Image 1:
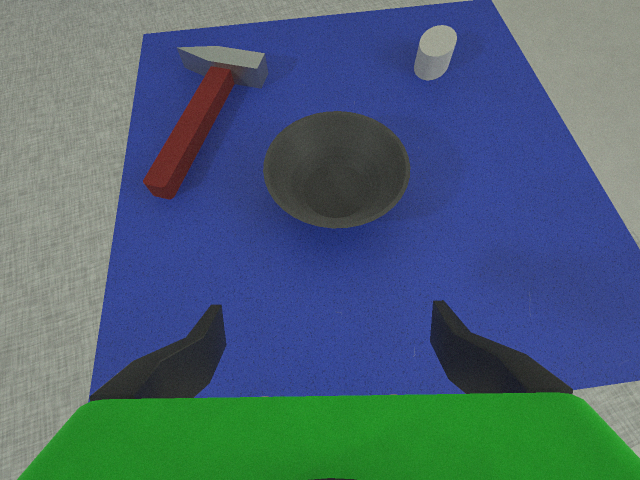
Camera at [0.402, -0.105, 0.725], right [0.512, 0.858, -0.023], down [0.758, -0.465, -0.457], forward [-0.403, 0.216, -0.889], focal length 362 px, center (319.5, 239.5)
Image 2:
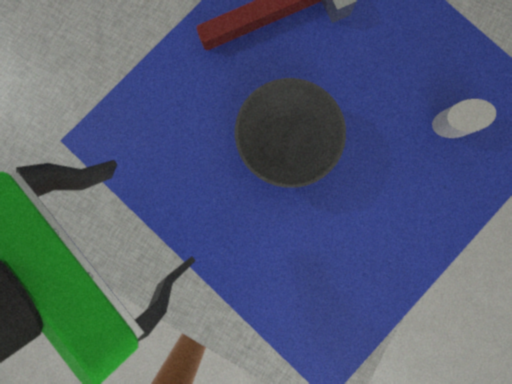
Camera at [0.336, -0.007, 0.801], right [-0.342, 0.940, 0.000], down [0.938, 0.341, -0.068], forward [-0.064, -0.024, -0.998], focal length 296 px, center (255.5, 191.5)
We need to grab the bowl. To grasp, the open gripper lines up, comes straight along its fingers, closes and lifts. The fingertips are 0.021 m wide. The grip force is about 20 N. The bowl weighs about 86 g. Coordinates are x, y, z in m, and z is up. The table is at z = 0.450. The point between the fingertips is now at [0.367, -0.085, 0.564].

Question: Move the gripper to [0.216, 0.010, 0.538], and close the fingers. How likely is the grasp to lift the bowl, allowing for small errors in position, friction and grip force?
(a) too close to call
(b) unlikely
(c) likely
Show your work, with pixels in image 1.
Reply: Open fingertips: [268, 92] and [393, 89]
Their height above the table: 0.088 m
Way in: clear.
Between the pads: nothing. They close 0.062 m to the side of it.
Answer: b

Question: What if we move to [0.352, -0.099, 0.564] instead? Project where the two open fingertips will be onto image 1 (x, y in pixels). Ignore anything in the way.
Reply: [182, 313] and [385, 309]

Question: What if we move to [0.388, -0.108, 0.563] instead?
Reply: [193, 398] and [416, 394]

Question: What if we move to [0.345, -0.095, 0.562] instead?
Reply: [185, 297] and [382, 293]

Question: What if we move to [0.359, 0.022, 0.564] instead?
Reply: [405, 206] and [585, 202]

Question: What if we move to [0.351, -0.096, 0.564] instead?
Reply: [187, 308] and [389, 304]

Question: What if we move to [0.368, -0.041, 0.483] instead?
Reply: [316, 323] and [454, 320]

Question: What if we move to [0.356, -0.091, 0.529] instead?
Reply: [223, 330] and [393, 327]

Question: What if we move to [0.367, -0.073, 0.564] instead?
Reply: [248, 311] and [452, 307]
